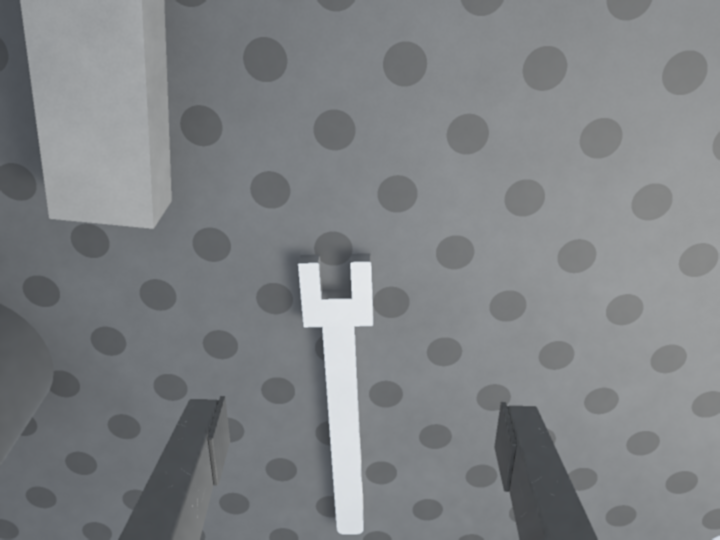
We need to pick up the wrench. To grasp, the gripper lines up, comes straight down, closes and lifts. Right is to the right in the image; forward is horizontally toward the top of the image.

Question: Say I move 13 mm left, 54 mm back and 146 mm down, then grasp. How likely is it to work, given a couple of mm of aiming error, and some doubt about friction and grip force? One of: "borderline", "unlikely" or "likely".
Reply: likely

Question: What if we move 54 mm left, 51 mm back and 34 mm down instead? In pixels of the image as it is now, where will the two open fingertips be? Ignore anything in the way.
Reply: [89, 468] and [288, 472]
